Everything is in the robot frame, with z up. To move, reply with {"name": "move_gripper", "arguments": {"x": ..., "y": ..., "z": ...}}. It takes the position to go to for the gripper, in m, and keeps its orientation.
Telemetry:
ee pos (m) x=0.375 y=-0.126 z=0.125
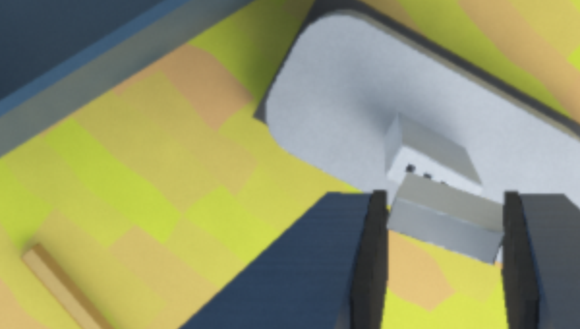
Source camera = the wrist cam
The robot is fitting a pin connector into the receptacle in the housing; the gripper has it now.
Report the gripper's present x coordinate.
0.375
